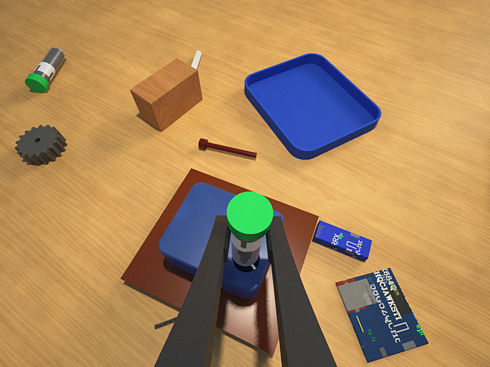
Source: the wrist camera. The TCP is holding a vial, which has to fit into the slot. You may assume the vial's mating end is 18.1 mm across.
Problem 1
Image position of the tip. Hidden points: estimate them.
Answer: (245, 252)
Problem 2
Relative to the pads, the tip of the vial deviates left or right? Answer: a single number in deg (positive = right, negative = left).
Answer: -2
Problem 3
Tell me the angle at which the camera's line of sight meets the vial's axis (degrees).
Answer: 17
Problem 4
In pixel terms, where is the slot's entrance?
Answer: (246, 258)
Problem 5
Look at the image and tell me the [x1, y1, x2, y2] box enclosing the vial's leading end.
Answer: [233, 241, 257, 265]
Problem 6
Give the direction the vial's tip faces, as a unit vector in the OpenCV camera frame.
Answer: [-0.03, 0.51, 0.86]
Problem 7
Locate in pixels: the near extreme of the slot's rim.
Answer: (246, 272)
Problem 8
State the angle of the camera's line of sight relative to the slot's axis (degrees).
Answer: 16
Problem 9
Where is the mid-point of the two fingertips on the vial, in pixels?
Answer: (248, 220)
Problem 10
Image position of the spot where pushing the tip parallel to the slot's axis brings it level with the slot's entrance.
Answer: (245, 257)
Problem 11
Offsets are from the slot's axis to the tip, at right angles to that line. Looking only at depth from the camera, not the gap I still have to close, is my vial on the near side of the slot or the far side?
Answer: It's on the far side.
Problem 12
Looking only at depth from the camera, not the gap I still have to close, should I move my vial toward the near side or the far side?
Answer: Toward the near side.
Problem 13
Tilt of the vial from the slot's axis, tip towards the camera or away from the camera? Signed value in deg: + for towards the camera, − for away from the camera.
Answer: 0
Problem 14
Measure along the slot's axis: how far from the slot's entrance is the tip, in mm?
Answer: Unclear at this size: about 2 to 23 mm. A closer look would help.
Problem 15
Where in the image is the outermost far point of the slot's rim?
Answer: (246, 245)
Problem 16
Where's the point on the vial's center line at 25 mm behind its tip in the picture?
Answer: (246, 240)
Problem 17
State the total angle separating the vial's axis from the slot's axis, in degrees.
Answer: 2
